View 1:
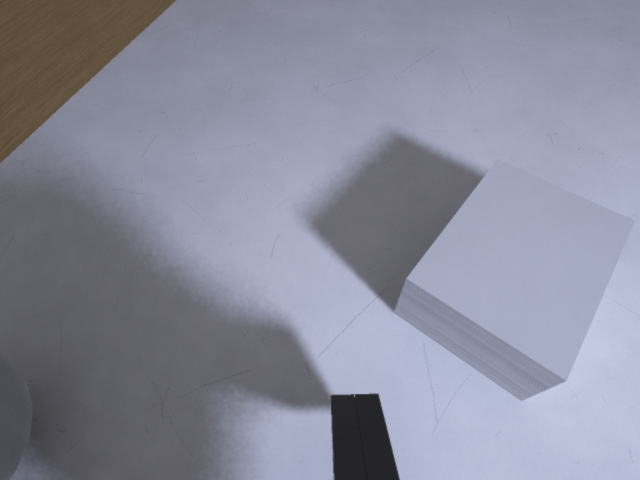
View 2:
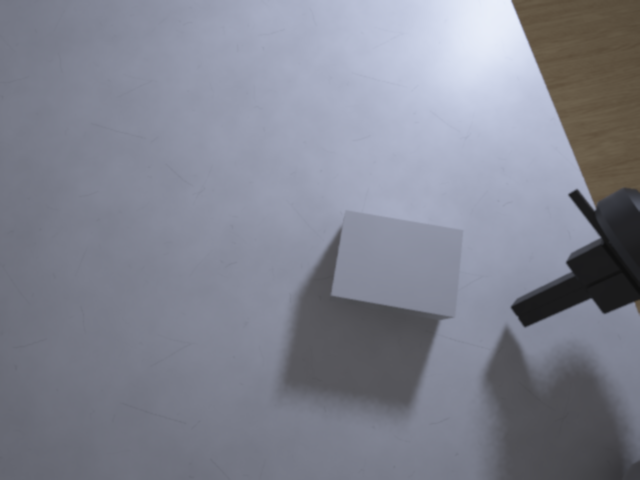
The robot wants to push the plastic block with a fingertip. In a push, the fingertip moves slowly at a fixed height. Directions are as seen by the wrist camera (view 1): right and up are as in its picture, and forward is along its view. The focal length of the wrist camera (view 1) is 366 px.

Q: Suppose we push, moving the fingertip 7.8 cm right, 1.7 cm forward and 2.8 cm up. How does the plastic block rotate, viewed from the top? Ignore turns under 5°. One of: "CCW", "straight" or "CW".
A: CCW

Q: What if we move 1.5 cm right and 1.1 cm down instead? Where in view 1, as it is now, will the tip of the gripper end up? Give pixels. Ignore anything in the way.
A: (393, 446)

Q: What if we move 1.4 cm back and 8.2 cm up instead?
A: (358, 195)

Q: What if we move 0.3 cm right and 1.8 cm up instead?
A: (362, 369)
